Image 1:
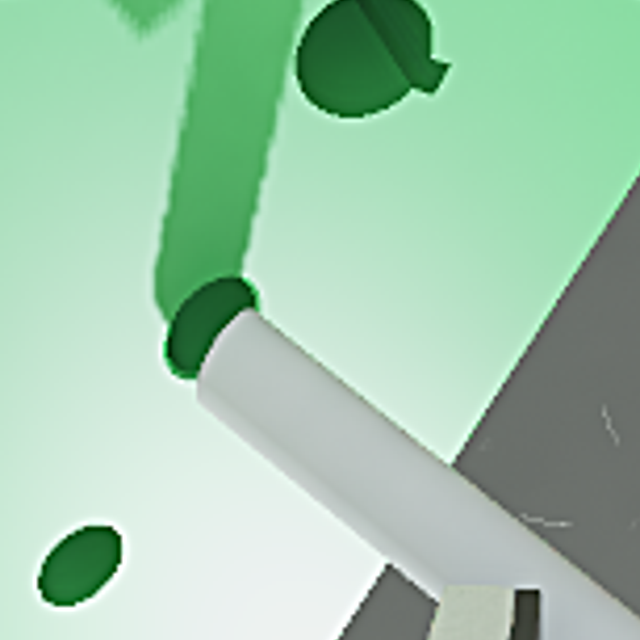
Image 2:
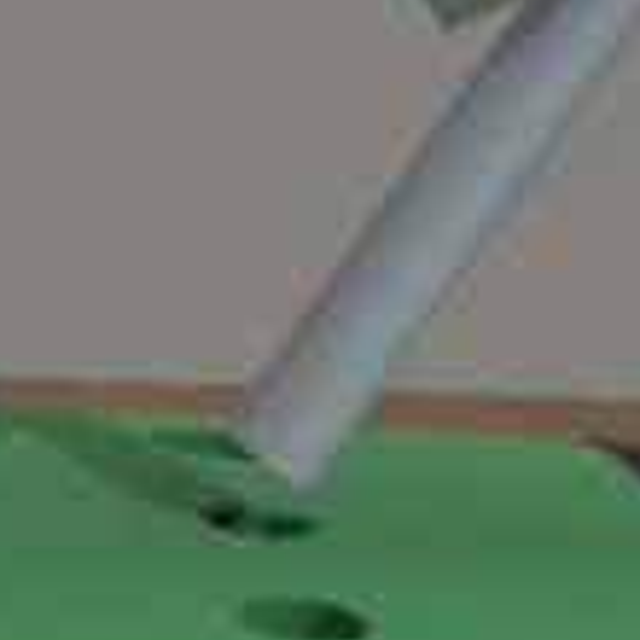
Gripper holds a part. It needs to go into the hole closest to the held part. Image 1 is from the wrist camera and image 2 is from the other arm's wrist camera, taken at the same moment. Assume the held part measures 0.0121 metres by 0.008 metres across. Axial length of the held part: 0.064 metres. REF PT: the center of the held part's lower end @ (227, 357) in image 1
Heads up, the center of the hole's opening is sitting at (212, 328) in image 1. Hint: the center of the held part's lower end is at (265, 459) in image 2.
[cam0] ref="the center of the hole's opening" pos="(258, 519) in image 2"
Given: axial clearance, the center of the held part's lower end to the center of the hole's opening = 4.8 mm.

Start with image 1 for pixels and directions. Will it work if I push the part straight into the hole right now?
No. Swing the part's tail end 23.6° left and 20.9° towards the camera, pivoting on its tip. Twist it 7.8° clockwise, as seen from its tail end. Then guide it straight in.
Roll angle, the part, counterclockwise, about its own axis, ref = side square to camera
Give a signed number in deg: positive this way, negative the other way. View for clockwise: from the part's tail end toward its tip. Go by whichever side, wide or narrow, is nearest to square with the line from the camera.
35.6
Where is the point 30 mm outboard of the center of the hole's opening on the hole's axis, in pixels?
(304, 525)
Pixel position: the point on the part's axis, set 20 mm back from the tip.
(373, 476)
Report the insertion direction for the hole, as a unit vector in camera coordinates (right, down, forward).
[-0.36, -0.67, 0.65]
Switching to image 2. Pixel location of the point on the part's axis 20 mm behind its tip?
(415, 247)
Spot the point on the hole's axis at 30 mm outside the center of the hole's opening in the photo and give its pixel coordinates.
(291, 134)
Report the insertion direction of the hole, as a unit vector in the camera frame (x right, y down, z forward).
[-0.07, 0.98, 0.18]
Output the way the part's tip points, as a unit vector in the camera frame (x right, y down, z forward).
[-0.57, 0.82, 0.08]
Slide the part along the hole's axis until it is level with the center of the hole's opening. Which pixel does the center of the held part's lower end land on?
(260, 519)
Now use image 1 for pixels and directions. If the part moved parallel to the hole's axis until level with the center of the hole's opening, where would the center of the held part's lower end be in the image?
(213, 328)
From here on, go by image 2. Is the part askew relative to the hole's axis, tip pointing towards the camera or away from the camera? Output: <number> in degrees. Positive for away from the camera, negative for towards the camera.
-7.8
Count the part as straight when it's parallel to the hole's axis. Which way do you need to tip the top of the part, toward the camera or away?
toward
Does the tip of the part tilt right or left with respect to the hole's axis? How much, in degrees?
30.2° left
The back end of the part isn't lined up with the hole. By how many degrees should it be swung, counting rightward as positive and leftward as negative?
-30.2°
